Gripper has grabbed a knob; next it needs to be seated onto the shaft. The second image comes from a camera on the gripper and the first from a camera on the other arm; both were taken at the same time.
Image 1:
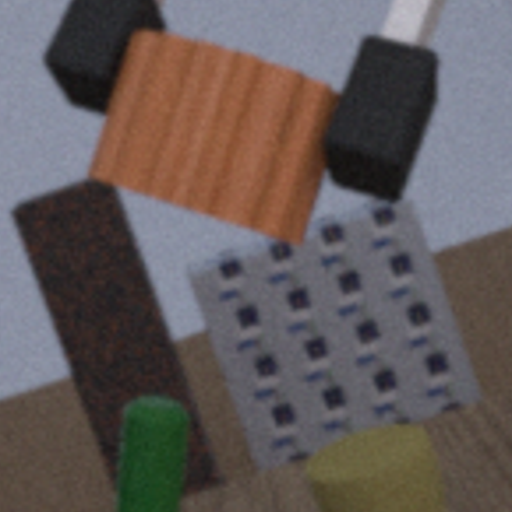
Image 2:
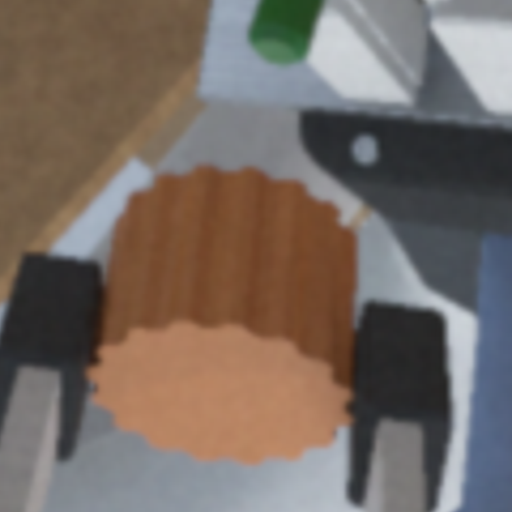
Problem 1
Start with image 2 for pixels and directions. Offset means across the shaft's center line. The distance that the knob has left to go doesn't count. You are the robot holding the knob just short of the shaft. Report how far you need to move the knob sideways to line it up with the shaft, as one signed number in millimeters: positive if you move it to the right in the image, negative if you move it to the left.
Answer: -2 mm
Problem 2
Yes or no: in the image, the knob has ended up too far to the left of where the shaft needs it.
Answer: No
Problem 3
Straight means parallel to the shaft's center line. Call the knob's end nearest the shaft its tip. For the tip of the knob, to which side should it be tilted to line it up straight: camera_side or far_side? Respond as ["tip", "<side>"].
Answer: ["tip", "camera_side"]
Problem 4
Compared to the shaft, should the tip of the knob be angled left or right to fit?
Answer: Right.
